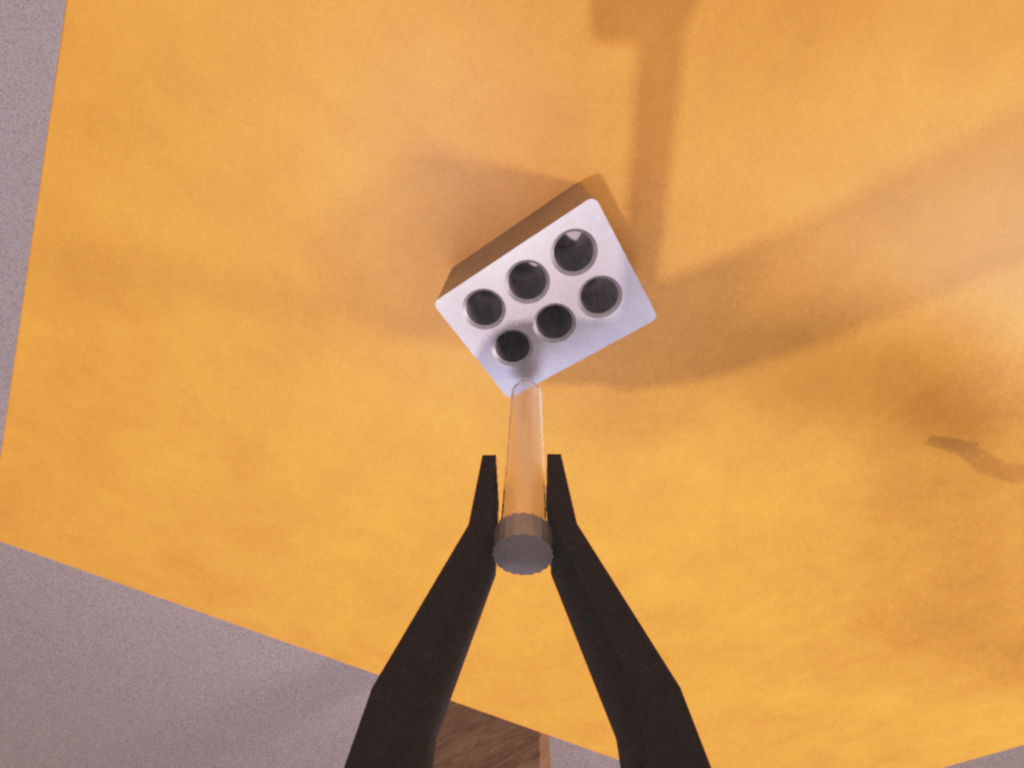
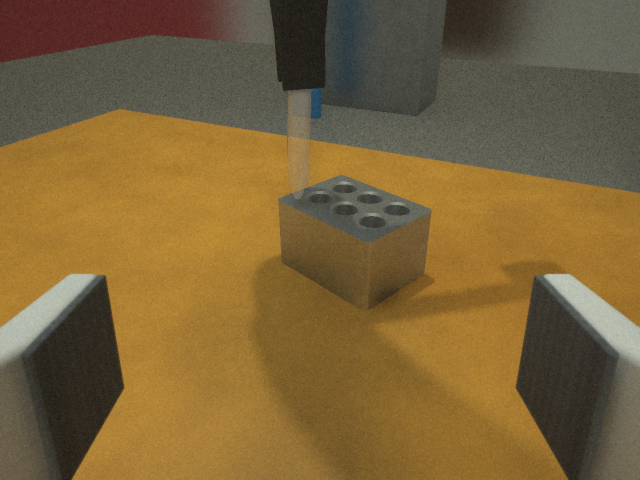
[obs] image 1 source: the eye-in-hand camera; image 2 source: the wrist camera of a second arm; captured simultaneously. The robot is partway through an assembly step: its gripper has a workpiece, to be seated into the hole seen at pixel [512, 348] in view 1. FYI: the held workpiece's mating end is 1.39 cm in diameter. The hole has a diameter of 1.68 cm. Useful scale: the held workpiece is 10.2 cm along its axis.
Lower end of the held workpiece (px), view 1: x=526, y=380
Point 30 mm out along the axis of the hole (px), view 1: x=510, y=381
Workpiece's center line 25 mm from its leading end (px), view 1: x=525, y=408
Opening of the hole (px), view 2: x=320, y=197
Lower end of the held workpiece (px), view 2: x=297, y=198
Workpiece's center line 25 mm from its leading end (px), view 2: x=298, y=161
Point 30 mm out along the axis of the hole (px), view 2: x=319, y=154
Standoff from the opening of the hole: 3.7 mm
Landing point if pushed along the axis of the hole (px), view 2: x=298, y=203
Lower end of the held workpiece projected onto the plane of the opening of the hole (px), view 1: x=526, y=376
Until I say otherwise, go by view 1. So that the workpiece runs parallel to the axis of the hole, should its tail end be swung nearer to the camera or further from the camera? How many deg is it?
2 degrees further
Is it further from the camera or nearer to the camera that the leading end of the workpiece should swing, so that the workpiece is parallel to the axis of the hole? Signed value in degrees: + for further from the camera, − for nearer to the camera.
-2
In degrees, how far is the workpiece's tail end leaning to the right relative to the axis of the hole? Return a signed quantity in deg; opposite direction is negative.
-1
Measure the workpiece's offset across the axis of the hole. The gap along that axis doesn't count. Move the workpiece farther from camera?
No
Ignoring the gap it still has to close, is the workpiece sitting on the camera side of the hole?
No
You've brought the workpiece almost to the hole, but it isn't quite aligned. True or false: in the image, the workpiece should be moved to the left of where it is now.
True
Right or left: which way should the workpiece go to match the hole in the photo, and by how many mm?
Left, 7.1 mm
